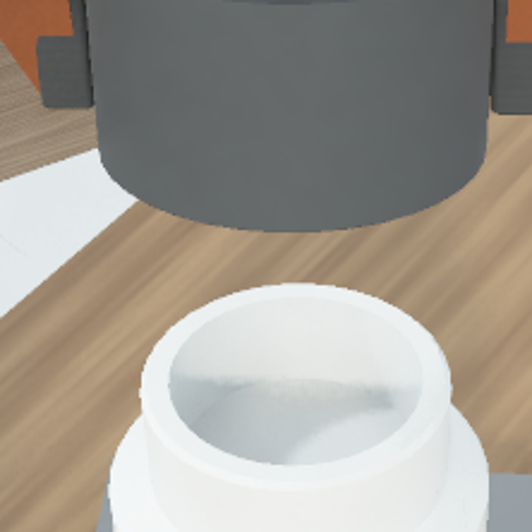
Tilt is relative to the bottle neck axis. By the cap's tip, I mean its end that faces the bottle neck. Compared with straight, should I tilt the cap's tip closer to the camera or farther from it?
Farther from the camera.
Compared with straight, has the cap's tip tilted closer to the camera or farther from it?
Closer to the camera.
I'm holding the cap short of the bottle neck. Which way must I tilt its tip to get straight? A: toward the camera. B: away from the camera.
B
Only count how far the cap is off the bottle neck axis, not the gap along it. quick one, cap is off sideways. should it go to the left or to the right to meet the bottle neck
to the left
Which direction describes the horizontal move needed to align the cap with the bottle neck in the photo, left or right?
Left
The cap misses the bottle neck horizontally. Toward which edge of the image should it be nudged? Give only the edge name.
left
